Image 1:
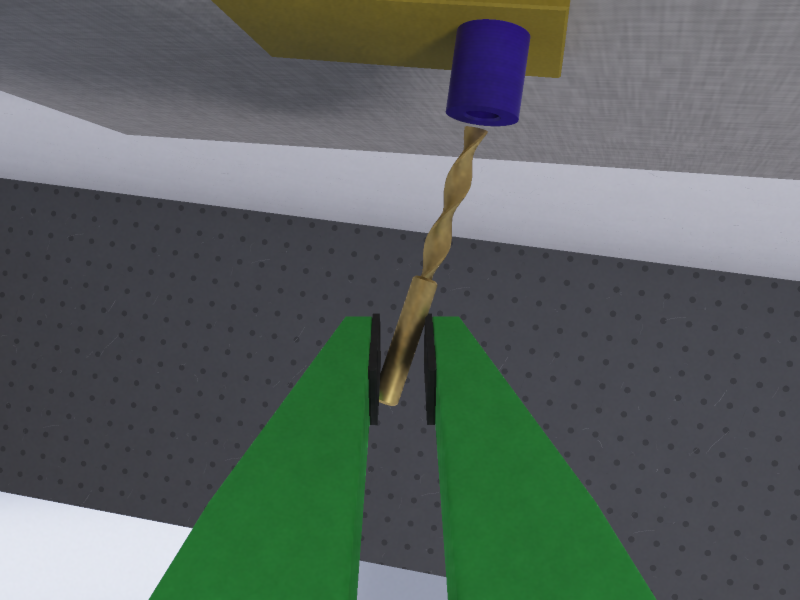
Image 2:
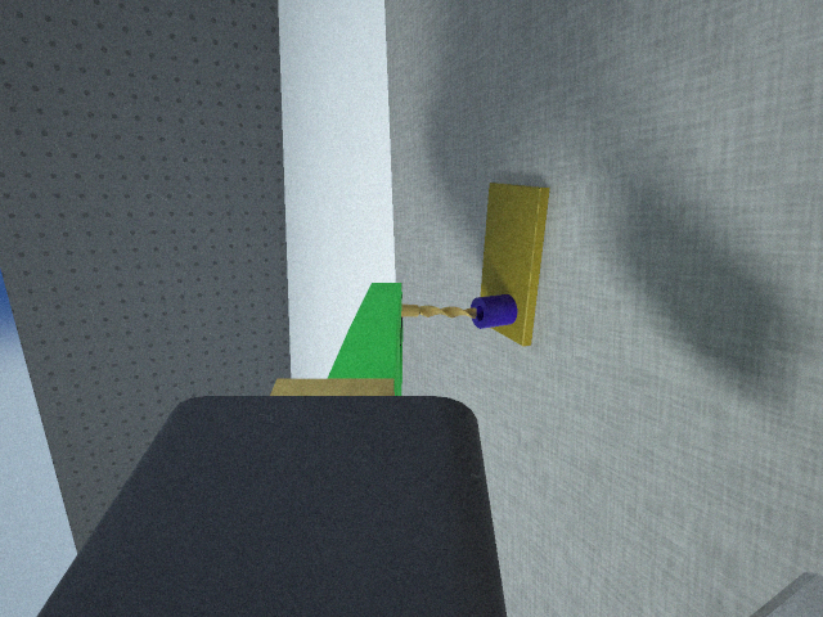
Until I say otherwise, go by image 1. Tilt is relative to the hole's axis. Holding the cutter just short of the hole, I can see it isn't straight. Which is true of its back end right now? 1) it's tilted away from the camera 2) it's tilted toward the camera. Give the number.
2
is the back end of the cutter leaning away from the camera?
no
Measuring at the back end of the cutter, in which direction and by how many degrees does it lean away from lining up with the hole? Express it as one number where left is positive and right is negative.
+10°
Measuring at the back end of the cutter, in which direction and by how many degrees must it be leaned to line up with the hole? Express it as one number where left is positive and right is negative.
-10°
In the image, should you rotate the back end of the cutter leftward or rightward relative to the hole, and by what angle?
Rightward, 10°
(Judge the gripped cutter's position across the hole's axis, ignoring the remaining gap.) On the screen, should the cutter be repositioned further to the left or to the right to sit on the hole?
It should be repositioned further to the right.
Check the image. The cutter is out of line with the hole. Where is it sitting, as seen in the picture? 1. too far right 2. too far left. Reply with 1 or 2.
2
